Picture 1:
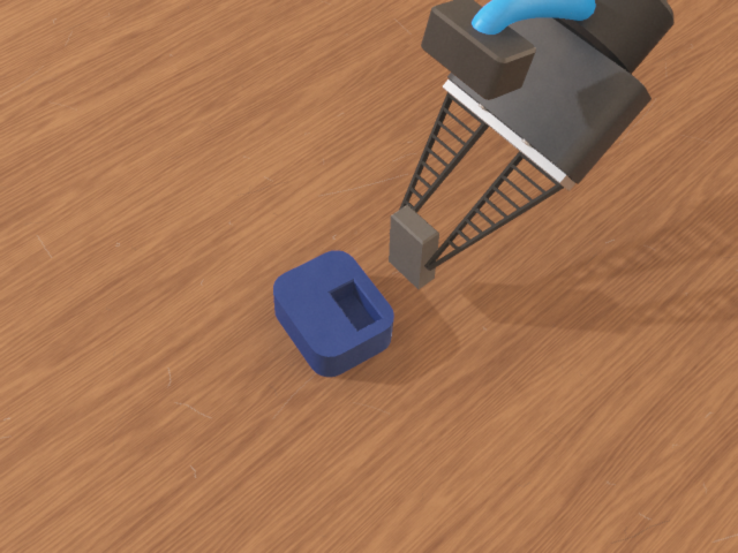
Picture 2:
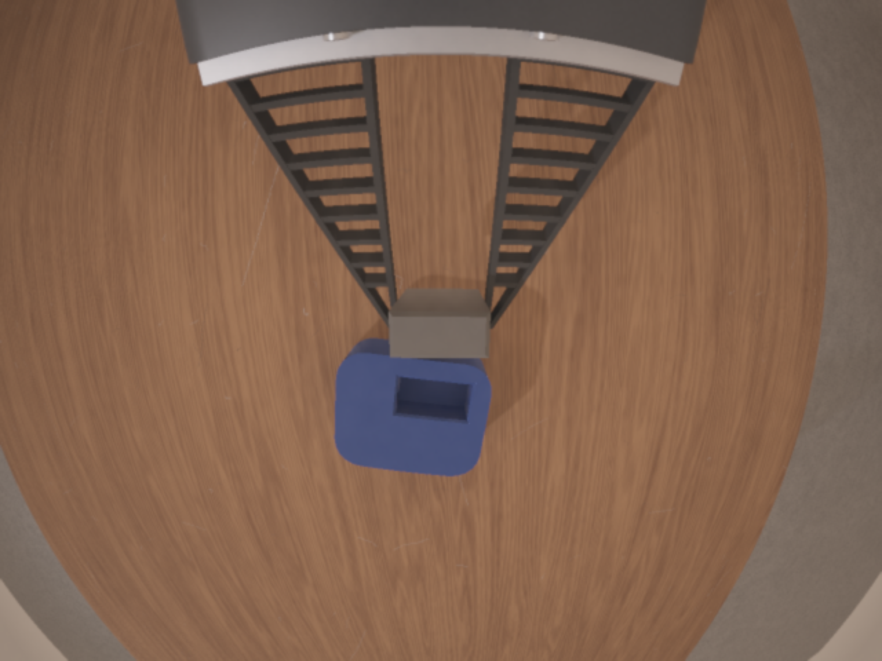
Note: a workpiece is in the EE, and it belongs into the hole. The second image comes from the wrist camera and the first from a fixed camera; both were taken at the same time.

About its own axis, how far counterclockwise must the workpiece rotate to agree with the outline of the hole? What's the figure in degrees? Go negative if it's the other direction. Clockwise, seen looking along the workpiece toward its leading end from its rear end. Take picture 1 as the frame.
-7
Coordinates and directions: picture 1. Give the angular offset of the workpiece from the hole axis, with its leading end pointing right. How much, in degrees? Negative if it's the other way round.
2
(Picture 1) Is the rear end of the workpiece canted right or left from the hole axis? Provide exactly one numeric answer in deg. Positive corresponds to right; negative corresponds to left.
-2
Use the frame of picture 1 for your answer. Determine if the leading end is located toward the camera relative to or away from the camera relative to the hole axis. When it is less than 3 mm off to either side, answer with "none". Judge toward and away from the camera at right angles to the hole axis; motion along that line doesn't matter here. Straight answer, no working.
Away
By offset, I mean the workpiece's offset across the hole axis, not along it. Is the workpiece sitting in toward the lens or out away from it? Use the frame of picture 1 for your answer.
out
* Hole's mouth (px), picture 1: (355, 304)
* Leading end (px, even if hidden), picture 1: (411, 271)
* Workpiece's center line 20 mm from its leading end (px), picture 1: (412, 251)
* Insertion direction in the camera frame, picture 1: [-0.04, 0.56, 0.82]
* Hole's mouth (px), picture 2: (433, 400)
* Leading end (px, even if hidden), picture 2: (442, 305)
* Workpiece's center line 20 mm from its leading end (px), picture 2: (441, 315)
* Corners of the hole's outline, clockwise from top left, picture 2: (398, 377), (473, 385), (467, 421), (395, 413)
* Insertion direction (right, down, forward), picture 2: [-0.01, -0.23, 0.97]
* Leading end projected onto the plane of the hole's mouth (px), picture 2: (442, 303)
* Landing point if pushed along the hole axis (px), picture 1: (411, 273)
